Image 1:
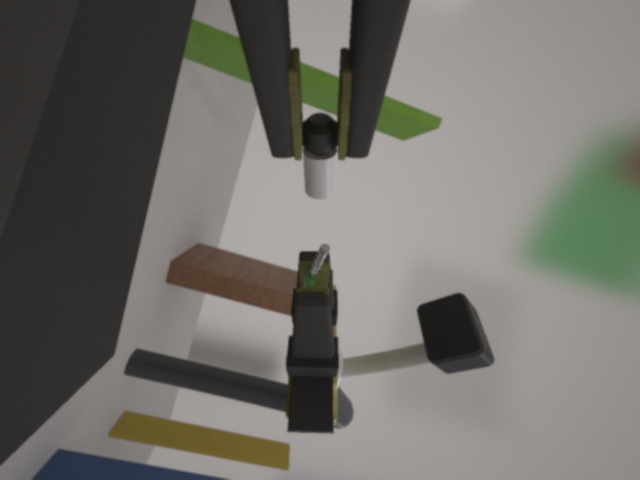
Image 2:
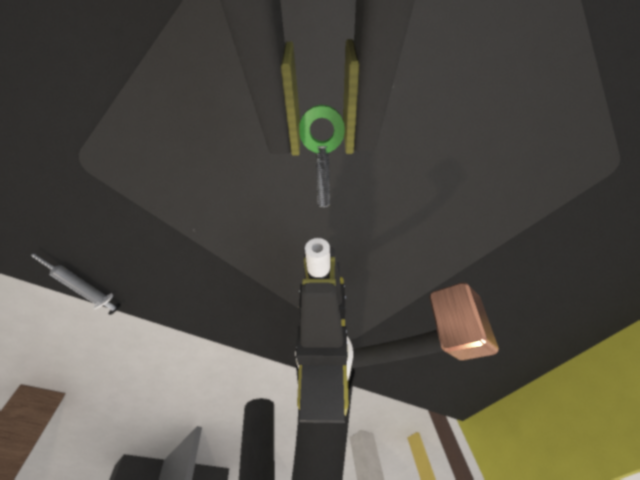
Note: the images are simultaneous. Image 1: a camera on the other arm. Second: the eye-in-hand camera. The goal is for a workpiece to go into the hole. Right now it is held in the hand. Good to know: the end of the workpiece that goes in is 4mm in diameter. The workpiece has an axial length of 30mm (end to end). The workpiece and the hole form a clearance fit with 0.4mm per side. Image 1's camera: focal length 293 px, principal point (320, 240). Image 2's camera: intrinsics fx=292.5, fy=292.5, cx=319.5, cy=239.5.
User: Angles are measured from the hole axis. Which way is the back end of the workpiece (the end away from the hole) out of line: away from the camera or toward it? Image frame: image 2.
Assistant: Away from the camera
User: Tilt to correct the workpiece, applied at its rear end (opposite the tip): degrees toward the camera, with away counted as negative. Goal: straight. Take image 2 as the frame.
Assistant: 16.6°
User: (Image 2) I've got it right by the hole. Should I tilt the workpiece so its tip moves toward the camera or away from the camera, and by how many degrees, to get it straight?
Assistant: Tip away from the camera, 16.6°
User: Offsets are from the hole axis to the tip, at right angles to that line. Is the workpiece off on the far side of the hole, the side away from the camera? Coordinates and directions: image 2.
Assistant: No
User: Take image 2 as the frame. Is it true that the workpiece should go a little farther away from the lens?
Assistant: Yes
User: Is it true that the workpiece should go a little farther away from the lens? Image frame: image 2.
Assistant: Yes
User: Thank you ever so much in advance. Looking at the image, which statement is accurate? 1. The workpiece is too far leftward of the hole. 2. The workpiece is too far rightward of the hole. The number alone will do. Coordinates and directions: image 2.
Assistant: 2
